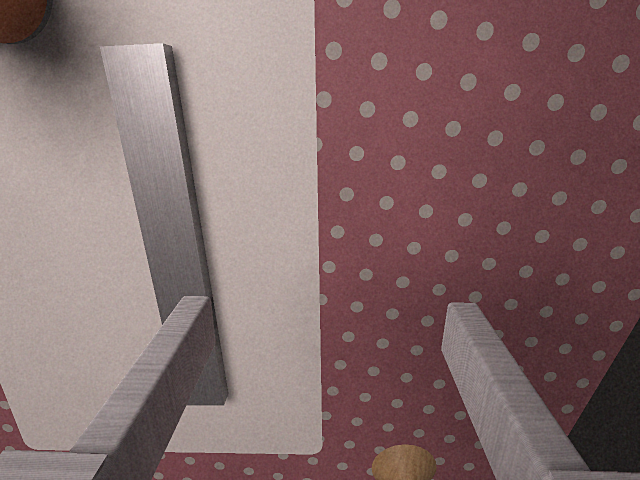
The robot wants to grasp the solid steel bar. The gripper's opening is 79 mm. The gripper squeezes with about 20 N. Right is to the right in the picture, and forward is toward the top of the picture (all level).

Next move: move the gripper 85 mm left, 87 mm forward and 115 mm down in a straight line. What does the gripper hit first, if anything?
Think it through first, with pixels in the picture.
Path of the gripper's tip: (328, 323) to (177, 68)
Height above the table: 142 mm to 27 mm
Nothing is in the way.
Answer: Nothing
